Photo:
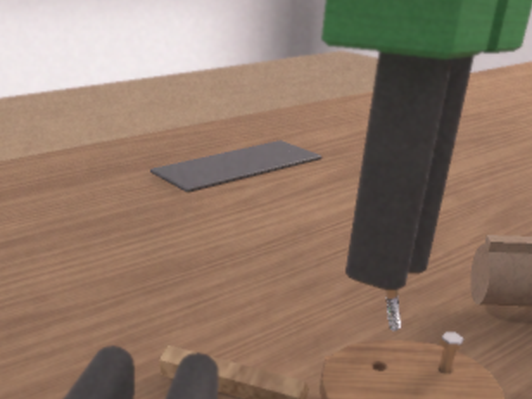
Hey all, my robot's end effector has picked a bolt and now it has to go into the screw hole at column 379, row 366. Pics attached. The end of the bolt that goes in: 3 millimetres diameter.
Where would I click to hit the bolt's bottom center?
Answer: (394, 326)
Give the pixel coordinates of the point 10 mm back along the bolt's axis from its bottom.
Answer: (392, 304)
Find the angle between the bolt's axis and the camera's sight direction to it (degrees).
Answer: 33.1
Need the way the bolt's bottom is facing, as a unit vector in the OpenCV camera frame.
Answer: [0.25, 0.54, 0.80]
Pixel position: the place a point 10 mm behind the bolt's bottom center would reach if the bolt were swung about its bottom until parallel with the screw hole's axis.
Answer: (400, 293)
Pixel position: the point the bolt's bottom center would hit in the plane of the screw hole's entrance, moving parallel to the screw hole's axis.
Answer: (393, 333)
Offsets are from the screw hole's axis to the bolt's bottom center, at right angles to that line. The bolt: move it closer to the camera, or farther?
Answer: Closer
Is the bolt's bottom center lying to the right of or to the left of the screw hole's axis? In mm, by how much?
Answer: 2.1 mm right
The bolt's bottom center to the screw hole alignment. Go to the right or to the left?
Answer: left
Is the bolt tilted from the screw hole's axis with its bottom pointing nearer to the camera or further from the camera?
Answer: further
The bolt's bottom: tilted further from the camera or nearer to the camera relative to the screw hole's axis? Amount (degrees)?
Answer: 25.8° further
